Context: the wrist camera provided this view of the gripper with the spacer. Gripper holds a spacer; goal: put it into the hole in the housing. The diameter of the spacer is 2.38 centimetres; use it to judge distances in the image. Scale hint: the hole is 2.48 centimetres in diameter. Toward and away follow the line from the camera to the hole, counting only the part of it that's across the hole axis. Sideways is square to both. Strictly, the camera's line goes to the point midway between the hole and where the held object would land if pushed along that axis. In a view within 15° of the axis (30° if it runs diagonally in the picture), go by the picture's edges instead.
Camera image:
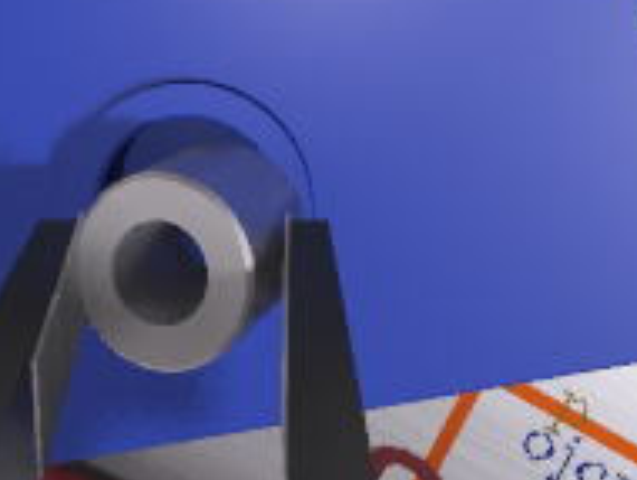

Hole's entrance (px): [186, 209]
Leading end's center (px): [224, 230]
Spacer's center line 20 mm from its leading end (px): [164, 269]
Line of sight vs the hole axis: 16 deg
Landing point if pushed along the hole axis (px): [227, 224]

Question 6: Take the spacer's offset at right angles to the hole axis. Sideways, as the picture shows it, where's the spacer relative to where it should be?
Too far right

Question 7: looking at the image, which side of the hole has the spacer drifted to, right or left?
right

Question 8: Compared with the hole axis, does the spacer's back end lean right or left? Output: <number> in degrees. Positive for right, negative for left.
-13

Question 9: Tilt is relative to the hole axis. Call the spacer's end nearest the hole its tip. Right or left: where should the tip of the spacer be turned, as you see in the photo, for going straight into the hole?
left
